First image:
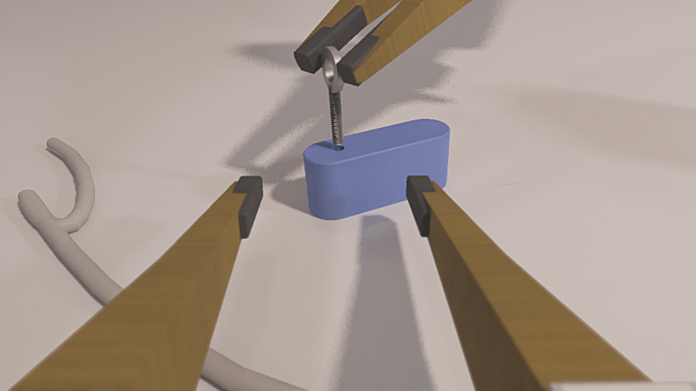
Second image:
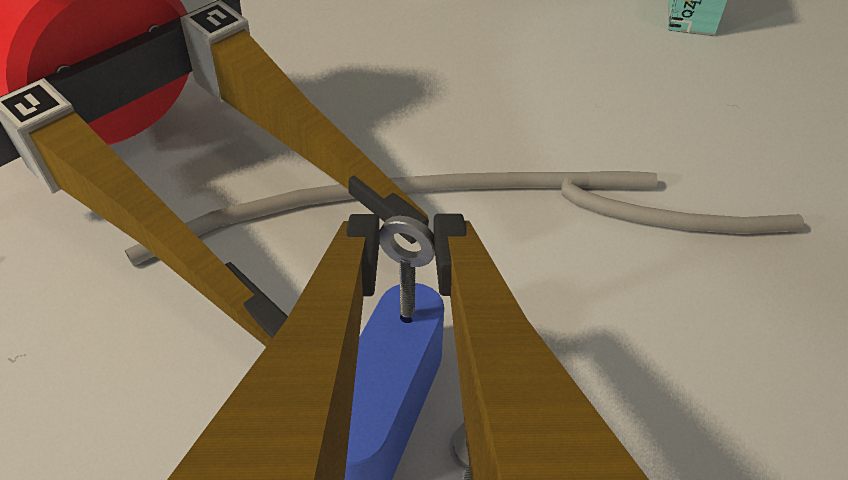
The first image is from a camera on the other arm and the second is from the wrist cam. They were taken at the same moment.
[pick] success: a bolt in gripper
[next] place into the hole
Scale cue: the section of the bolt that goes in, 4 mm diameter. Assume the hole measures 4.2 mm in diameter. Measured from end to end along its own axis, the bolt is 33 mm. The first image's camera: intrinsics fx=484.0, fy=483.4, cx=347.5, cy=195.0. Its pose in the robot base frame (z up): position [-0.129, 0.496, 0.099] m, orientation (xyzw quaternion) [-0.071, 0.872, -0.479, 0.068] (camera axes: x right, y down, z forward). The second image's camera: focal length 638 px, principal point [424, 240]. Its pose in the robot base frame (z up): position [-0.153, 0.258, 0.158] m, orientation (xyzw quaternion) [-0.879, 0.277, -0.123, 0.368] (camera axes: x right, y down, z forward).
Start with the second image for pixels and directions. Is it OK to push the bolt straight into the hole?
Yes. It's lined up and straight, so slide it straight in.
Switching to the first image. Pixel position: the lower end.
[338, 143]
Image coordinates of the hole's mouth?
[338, 148]
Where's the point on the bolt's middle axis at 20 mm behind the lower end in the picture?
[334, 87]
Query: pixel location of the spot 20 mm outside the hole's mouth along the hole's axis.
[334, 93]
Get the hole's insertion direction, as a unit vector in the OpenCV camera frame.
[0.05, 0.84, 0.53]
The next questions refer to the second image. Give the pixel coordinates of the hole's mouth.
[407, 317]
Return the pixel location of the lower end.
[407, 312]
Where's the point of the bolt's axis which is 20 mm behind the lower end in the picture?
[407, 259]
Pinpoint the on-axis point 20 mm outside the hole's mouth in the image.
[407, 265]
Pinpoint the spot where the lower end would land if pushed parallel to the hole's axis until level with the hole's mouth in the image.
[407, 316]
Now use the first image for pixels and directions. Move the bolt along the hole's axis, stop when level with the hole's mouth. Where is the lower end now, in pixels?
[338, 148]
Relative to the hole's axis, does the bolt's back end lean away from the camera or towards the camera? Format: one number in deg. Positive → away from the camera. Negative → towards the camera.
0
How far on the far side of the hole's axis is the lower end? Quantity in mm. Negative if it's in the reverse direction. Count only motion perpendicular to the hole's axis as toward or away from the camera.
-0.1
